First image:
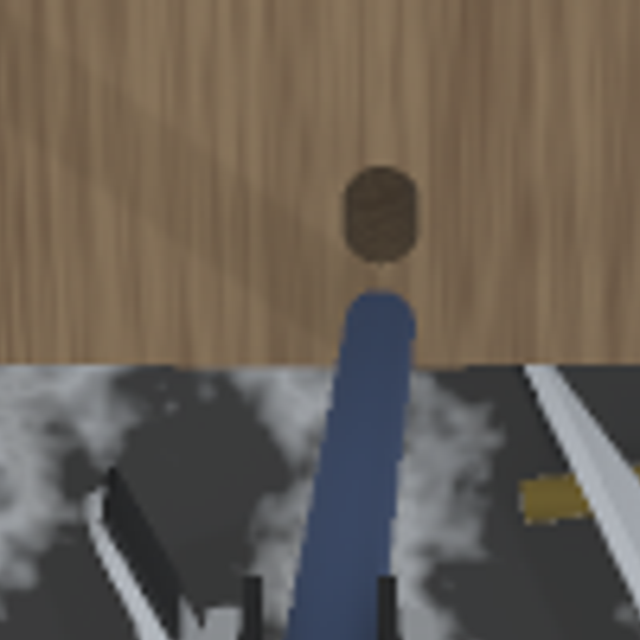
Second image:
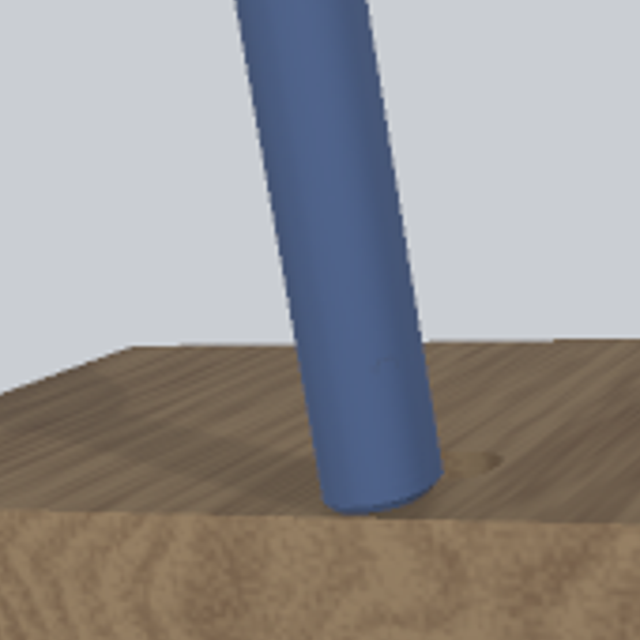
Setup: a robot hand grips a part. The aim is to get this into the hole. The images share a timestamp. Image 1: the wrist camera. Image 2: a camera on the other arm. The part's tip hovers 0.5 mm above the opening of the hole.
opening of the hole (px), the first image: [381, 215]
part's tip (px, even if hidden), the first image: [379, 330]
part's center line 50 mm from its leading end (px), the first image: [337, 614]
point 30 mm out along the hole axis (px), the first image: [392, 332]
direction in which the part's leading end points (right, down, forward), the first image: [0.09, -0.39, 0.92]
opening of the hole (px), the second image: [444, 465]
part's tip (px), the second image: [384, 495]
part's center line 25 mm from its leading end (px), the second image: [319, 106]
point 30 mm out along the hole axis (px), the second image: [422, 20]
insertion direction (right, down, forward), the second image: [0.08, 0.96, 0.25]
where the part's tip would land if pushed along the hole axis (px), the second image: [385, 503]
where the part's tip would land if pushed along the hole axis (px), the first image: [379, 328]
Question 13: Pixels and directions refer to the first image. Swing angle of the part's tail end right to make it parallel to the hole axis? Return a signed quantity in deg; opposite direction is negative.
6
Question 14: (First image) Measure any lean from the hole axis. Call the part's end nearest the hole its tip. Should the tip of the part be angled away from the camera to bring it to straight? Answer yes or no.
yes
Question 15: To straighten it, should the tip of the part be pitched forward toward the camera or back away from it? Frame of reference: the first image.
The tip should be pitched back away from the camera.
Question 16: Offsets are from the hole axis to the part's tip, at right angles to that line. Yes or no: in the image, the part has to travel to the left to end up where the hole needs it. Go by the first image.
No
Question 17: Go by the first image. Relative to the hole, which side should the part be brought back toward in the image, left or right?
Right
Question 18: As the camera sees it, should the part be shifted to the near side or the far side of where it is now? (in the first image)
the near side
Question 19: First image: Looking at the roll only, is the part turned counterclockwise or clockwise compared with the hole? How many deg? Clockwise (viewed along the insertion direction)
clockwise, 1°
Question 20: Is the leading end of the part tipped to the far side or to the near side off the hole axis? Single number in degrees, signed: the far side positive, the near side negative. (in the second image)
1
